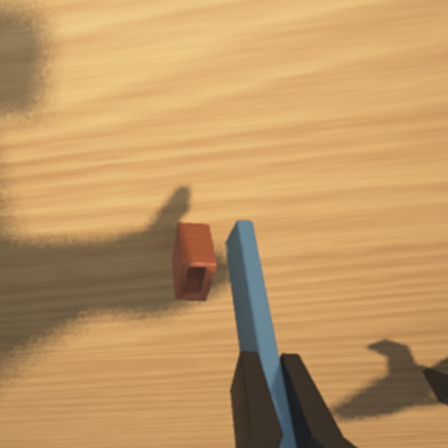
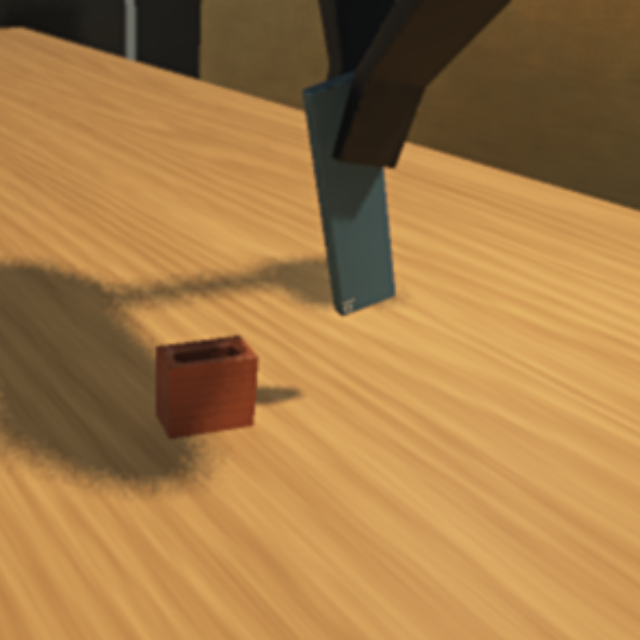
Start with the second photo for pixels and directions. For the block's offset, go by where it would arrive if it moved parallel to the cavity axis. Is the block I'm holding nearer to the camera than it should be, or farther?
It's farther than it should be.
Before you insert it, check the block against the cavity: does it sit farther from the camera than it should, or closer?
Farther
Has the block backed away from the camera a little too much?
Yes
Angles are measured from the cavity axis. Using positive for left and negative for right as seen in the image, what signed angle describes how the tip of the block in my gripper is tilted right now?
-14°
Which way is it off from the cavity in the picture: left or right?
Right
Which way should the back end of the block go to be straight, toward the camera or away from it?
Away from the camera, by 8°.
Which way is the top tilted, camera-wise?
Toward the camera.
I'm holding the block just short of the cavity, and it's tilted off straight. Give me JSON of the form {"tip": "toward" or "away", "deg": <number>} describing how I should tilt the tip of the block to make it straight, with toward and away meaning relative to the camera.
{"tip": "toward", "deg": 8}
